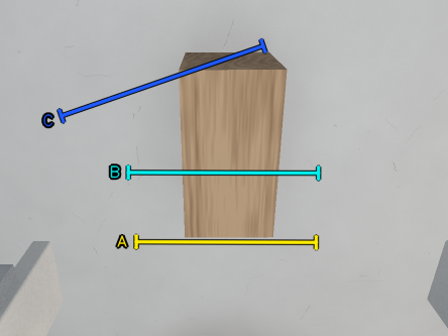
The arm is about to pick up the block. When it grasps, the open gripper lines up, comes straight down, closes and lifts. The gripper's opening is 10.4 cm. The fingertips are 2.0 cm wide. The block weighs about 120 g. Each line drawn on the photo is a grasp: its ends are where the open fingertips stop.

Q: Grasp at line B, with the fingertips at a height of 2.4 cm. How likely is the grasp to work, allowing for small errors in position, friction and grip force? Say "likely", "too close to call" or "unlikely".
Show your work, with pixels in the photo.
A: Open fingertips: [128, 172] and [318, 173]
Way in: clear.
The fingers overlap it by 3.2 cm from their tips.
Width at the pads: 4.4 cm
Once gripped, the pads press on it head-on.
Weight: about 120 g
Center of mass: [228, 142], 1.9 cm horizontally from the middle of where it's gripped
The pads can hold that.
Answer: likely
